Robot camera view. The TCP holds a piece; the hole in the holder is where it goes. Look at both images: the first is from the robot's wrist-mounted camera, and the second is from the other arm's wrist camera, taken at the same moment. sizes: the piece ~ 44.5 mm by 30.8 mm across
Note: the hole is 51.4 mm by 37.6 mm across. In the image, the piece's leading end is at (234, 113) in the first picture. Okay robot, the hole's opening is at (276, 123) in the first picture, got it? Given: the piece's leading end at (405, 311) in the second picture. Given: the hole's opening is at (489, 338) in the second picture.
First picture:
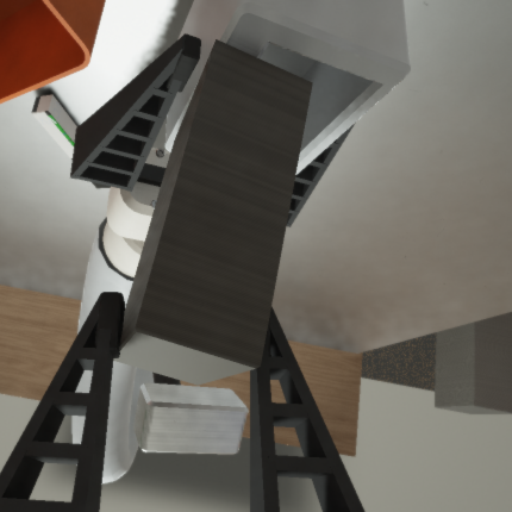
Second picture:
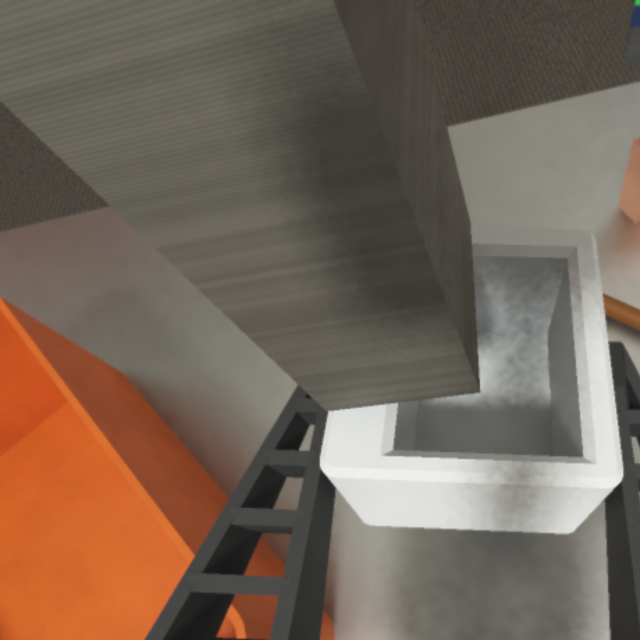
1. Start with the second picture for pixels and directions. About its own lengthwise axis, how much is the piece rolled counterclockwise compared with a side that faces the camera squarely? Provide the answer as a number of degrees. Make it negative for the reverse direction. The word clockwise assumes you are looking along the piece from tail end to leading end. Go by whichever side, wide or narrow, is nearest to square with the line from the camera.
-23
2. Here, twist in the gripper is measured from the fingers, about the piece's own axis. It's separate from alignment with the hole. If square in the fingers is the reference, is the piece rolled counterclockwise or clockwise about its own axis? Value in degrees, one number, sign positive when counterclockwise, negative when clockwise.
-16
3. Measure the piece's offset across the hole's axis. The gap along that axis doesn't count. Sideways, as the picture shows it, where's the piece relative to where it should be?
Too far left
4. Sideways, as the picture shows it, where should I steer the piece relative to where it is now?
Further right
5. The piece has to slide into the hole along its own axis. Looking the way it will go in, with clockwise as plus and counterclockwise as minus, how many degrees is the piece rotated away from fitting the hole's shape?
-4°
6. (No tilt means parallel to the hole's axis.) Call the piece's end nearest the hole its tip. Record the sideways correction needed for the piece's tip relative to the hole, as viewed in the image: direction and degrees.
Left, 11°
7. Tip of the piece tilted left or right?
Right
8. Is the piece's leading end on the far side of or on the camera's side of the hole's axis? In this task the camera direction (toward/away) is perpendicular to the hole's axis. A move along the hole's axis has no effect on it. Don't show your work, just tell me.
Far side
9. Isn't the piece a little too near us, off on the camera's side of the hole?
No
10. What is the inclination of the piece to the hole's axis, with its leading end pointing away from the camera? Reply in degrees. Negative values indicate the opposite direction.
-1
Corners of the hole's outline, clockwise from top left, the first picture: (269, 48), (374, 86), (281, 174), (200, 152)
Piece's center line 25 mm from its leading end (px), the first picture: (219, 175)
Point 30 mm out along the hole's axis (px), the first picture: (277, 199)
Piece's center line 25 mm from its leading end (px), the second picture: (361, 225)
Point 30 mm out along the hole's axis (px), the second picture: (498, 239)
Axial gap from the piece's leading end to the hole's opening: 4.5 mm
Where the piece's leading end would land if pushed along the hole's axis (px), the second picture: (407, 323)
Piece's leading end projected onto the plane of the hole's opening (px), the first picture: (235, 102)
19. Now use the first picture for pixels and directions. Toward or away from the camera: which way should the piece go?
Away from the camera
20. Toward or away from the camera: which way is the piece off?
Toward the camera
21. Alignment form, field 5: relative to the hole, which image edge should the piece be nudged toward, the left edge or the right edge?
Right edge
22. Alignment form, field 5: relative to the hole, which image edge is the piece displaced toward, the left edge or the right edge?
Left edge
